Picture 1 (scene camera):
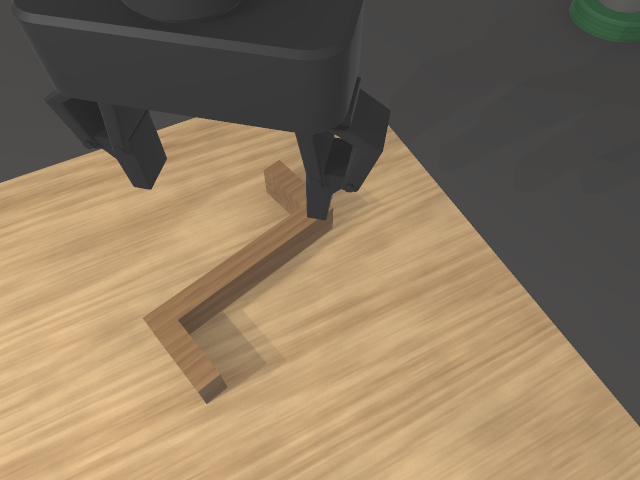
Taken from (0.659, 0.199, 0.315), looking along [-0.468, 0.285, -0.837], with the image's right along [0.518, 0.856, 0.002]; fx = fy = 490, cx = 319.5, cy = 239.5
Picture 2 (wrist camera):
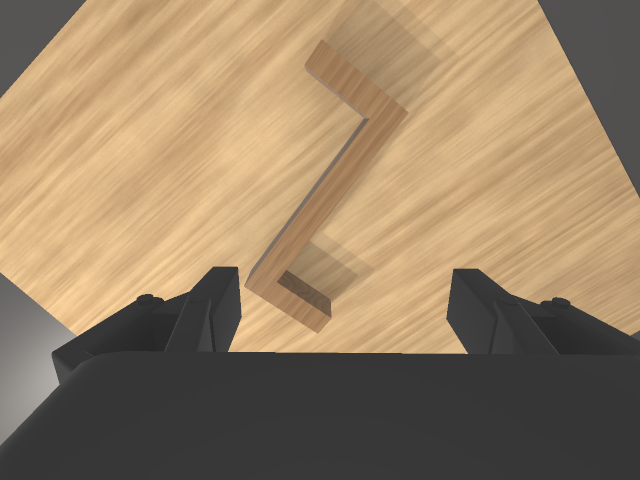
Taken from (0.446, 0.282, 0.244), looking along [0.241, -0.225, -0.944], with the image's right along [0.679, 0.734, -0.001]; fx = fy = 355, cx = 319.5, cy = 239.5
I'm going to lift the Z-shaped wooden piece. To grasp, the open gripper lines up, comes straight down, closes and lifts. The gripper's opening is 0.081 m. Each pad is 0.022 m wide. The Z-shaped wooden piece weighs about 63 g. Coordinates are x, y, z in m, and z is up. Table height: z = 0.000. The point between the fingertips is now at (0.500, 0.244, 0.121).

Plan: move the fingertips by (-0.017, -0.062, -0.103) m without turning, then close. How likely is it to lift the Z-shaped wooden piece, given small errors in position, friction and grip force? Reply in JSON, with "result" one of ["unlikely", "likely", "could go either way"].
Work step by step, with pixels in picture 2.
Open fingertips: (191, 260) and (309, 261)
Their height above the table: 0.018 m
Way in: clear.
The fingers overlap it by 0.009 m from their tips.
Width at the pads: 0.037 m
Once gripped, the pads press on it about 20° from head-on.
Weight: about 63 g
Center of mass: (319, 201), 0.051 m horizontally from the middle of where it's gripped
The pads can hold that.
Answer: {"result": "likely"}

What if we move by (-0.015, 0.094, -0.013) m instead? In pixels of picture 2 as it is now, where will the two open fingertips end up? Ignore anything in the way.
(400, 85) and (630, 87)

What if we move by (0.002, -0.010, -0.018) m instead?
(236, 290) and (419, 292)

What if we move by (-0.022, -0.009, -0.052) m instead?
(219, 228) and (375, 230)

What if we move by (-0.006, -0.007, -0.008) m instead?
(221, 283) and (420, 285)
